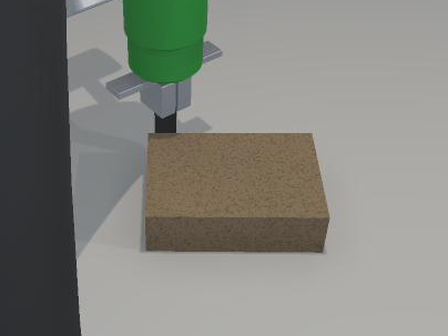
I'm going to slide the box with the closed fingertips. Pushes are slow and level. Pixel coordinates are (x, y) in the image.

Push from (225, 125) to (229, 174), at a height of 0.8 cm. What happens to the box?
It slides along with almost no turn.
